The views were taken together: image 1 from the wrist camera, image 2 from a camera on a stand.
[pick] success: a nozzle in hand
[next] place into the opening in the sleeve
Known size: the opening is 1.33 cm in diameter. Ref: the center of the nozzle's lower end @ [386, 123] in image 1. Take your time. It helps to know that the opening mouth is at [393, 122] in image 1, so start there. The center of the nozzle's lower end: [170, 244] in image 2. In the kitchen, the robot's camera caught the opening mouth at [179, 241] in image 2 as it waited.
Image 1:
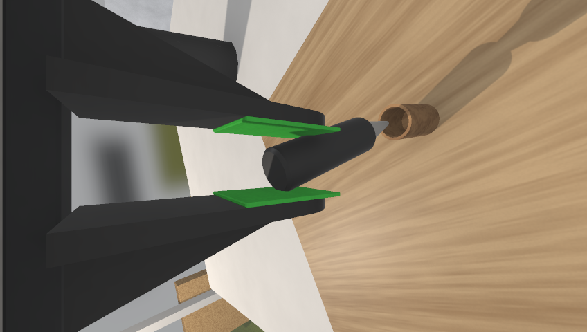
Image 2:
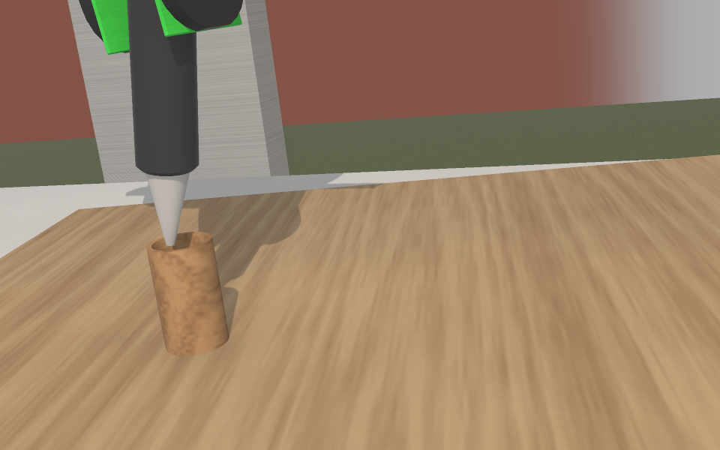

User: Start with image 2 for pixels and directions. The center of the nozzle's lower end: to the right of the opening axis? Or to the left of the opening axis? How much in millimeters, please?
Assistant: 2.2 mm left
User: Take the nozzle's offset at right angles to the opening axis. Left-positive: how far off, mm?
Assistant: 2.2 mm
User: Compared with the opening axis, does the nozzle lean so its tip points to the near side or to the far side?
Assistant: Far side
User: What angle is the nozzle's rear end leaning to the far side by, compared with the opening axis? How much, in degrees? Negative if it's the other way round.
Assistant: -8
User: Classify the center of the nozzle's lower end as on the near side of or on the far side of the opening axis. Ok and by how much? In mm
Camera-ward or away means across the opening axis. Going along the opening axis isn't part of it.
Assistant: 2.1 mm to the near side
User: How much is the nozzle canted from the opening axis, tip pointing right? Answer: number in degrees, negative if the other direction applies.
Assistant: -8
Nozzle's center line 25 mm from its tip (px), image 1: [351, 138]
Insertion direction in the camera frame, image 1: [0.80, -0.14, 0.59]
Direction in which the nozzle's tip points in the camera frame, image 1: [0.76, -0.33, 0.56]
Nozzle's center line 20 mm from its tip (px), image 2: [167, 164]
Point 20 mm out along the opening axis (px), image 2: [164, 160]
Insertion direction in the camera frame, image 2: [0.11, 0.95, 0.27]
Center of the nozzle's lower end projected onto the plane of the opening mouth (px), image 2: [170, 245]
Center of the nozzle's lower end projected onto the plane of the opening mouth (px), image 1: [387, 123]
